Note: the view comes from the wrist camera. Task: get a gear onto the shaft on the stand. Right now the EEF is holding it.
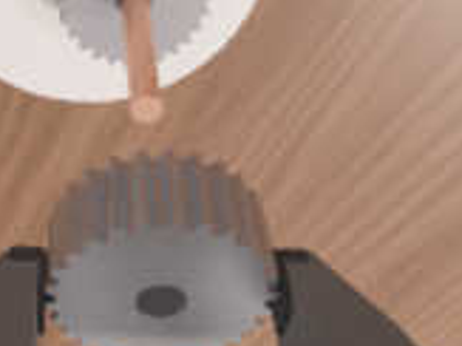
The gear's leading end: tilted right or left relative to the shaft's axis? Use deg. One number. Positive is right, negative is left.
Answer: 1

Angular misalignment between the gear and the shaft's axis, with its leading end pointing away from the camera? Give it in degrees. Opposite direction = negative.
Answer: 1
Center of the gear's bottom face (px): [155, 231]
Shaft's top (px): [146, 109]
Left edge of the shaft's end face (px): [130, 111]
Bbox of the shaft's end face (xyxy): [130, 95, 163, 122]
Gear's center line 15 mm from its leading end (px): [160, 292]
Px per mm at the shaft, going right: 4.5
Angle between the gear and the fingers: 1°
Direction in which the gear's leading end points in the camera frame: [-0.01, -0.76, 0.64]
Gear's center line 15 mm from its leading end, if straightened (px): [162, 292]
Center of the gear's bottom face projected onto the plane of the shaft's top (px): [143, 115]
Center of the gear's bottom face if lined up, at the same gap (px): [160, 225]
